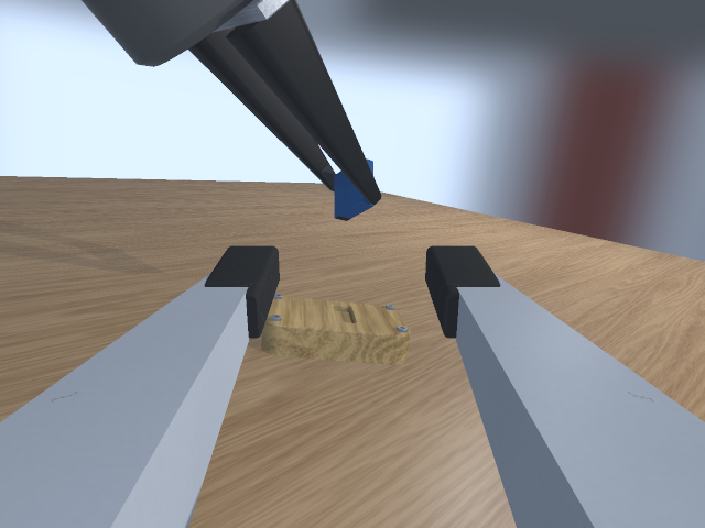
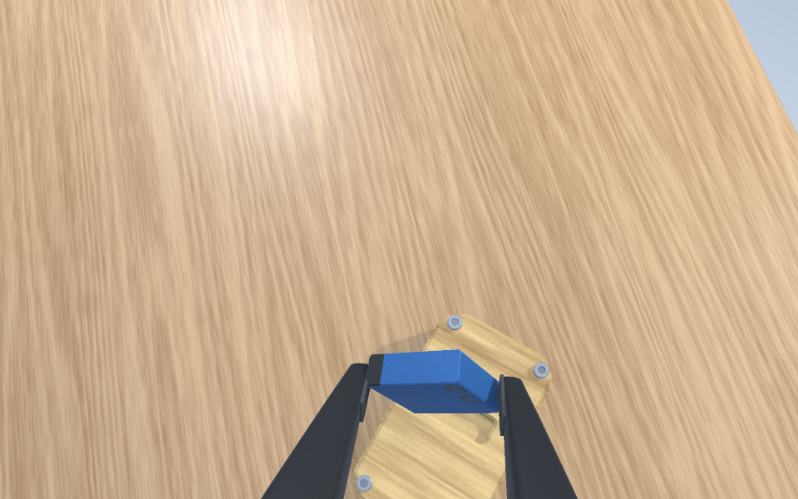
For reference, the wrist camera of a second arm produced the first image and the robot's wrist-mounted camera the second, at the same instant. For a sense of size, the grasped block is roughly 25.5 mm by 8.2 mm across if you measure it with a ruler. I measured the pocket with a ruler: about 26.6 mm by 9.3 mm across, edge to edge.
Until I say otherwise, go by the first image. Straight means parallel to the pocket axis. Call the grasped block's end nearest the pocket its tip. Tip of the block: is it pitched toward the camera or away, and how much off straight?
Toward, 30°
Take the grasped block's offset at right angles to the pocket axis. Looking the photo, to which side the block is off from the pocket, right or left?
Left
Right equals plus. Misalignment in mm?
-1.9 mm
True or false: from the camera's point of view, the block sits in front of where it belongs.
False
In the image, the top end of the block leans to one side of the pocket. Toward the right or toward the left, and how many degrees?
Toward the left, 8°
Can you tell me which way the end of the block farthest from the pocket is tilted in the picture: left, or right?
Left
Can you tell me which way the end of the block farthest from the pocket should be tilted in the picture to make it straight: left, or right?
Right
